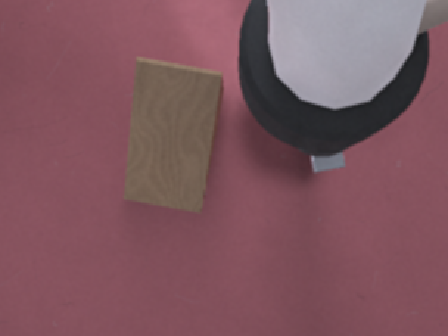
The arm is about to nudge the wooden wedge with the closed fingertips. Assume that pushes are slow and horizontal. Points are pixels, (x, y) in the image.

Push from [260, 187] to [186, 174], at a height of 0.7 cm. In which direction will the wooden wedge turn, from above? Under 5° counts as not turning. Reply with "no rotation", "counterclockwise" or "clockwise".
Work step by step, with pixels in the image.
In the image, it goes mostly left.
The center of mass is at [175, 122].
The push's line passes below the center of mass.
Pushing left, below the center of mass, turns it clockwise.
Answer: clockwise
